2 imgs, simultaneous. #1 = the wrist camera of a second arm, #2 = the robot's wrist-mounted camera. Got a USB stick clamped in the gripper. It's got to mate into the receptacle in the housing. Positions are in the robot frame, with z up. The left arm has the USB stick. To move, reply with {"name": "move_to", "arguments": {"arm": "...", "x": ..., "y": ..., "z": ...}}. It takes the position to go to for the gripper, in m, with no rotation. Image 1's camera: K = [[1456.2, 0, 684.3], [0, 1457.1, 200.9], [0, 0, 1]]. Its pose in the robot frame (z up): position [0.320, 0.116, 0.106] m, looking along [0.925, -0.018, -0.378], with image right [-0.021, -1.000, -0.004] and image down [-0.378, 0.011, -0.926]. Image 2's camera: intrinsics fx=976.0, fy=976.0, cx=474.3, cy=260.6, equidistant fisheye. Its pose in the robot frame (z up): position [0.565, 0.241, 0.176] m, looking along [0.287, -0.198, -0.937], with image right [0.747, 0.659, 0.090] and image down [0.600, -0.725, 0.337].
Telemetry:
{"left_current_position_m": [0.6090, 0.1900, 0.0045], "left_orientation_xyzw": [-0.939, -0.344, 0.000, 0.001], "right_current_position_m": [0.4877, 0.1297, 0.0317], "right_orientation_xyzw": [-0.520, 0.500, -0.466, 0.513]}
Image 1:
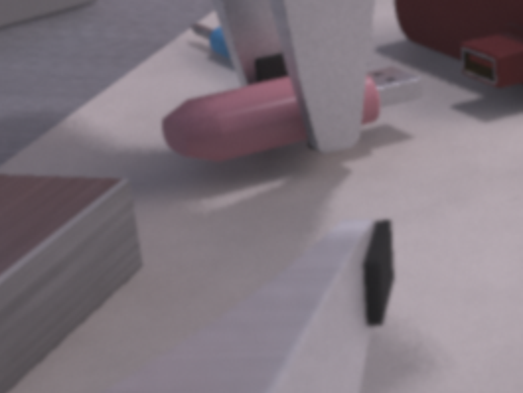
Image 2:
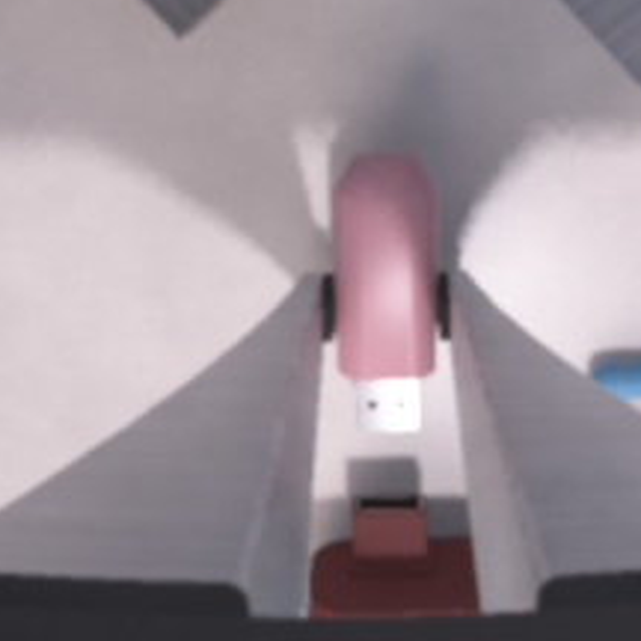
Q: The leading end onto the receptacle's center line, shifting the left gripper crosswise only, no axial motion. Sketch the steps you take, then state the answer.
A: Now at [0.6090, 0.1900, 0.0045]
Move by [-0.0001, -0.0001, -0.0001]
x: 0.6090 - 0.0001 = 0.6089
y: 0.1900 - 0.0001 = 0.1899
z: 0.0045 - 0.0001 = 0.0044
So: {"name": "move_to", "arguments": {"arm": "left", "x": 0.6089, "y": 0.1899, "z": 0.0044}}
